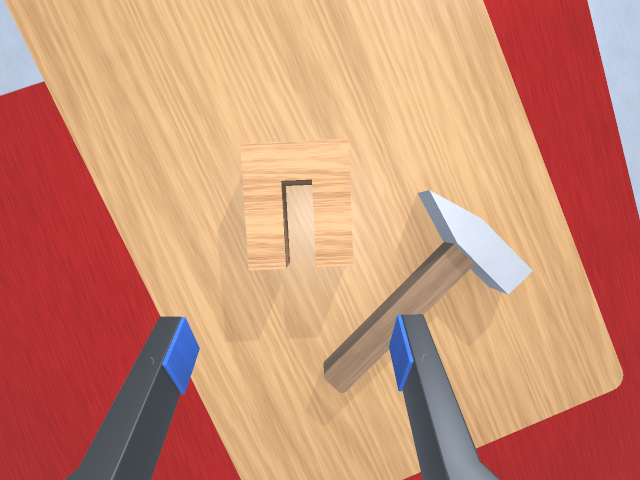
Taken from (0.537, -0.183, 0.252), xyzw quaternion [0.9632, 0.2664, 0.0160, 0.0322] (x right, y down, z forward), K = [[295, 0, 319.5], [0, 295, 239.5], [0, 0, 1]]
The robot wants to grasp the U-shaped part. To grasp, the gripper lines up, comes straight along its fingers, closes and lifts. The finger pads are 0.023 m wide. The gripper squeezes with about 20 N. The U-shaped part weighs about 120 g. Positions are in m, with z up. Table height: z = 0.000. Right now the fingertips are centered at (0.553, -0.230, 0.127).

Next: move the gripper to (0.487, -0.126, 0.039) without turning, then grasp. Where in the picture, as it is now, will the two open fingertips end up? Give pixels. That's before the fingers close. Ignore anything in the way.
(235, 112) and (358, 112)

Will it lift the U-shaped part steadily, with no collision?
No
